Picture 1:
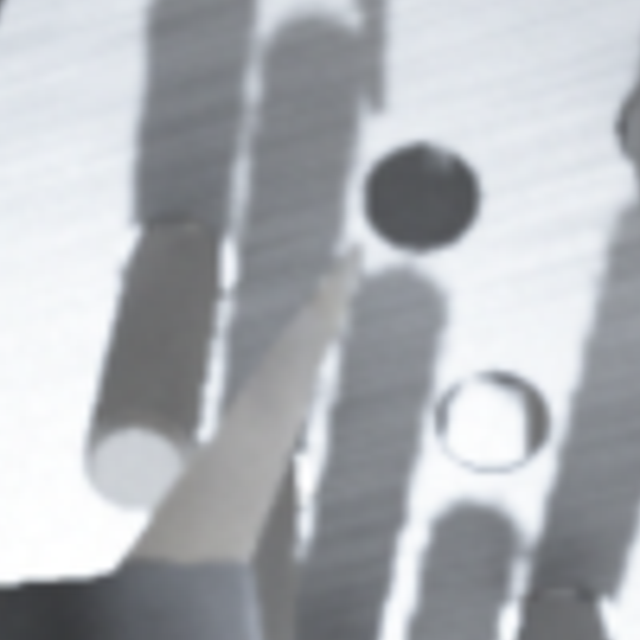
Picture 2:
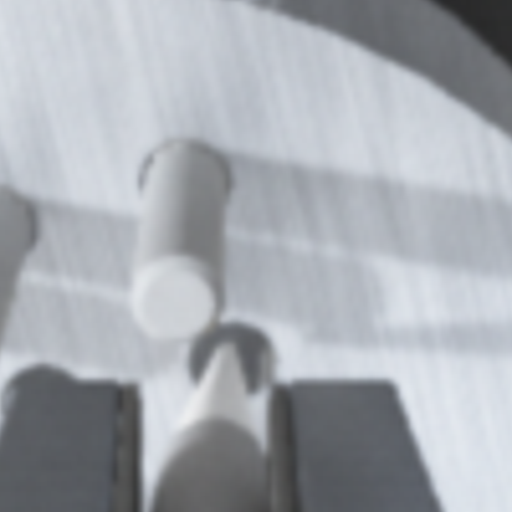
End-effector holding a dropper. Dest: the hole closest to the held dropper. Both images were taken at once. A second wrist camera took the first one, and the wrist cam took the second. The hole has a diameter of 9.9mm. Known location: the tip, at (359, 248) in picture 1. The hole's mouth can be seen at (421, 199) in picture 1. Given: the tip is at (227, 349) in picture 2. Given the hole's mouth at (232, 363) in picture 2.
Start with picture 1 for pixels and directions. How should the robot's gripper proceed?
Tilt the dropper's rear end 12° right, pivoting on its tip. Move the dropper 4.9 mm right and 0.9 mm toward the camera. Then slide it straight in.
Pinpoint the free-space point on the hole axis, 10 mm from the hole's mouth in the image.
(422, 246)
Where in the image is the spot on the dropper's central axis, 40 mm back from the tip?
(222, 495)
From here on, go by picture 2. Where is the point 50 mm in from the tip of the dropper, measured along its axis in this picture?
(215, 455)
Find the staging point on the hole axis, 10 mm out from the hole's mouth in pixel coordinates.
(233, 400)
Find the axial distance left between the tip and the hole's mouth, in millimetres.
8.2 mm
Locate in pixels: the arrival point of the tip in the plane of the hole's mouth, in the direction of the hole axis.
(227, 320)
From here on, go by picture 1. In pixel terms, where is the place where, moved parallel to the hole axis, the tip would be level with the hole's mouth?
(360, 209)
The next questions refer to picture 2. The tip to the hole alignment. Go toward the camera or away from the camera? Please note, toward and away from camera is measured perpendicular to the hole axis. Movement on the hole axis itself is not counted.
Away
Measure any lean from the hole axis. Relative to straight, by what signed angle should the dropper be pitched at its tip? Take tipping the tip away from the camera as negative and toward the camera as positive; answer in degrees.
+12°
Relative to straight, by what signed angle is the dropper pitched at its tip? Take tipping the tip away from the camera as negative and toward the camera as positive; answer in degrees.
-12°
